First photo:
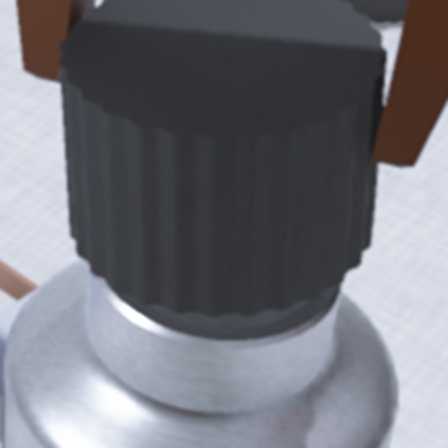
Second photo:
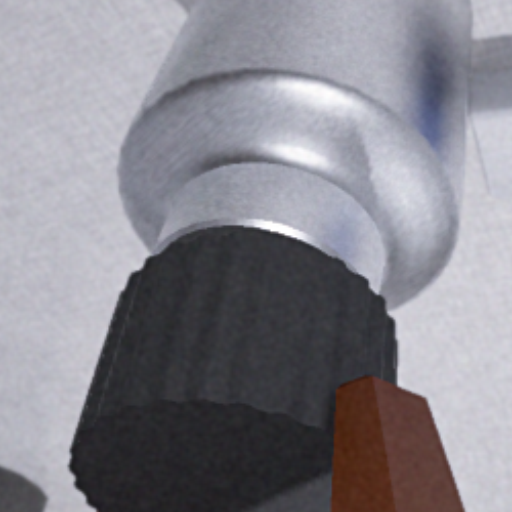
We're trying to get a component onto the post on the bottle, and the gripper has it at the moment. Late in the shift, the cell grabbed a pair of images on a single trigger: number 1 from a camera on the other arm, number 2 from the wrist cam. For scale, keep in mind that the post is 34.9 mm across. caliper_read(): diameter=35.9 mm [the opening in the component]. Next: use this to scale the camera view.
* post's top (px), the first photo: [217, 257]
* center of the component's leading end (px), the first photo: [220, 219]
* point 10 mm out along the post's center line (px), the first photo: [225, 200]
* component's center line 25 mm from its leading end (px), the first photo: [222, 61]
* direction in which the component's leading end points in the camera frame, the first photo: [0.02, 0.82, 0.57]
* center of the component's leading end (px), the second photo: [255, 338]
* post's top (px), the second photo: [257, 305]
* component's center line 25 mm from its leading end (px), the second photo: [228, 485]
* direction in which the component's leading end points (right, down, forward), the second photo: [0.14, -0.79, 0.60]
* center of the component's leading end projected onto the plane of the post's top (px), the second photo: [264, 307]
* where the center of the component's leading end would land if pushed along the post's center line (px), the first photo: [215, 253]
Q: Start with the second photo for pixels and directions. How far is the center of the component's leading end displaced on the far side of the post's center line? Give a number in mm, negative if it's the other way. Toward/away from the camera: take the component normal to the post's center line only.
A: 0
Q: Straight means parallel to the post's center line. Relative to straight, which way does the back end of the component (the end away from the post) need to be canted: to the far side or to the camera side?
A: Far side
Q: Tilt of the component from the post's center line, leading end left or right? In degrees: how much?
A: left, 4 degrees
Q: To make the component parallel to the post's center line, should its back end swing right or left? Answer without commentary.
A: left
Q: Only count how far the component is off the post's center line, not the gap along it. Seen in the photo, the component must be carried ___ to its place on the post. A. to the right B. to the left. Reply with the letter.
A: B
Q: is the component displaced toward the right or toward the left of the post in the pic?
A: toward the right
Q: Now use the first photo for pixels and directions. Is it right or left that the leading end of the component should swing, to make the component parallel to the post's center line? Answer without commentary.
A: left
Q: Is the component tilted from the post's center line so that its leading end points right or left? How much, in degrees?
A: right, 6 degrees
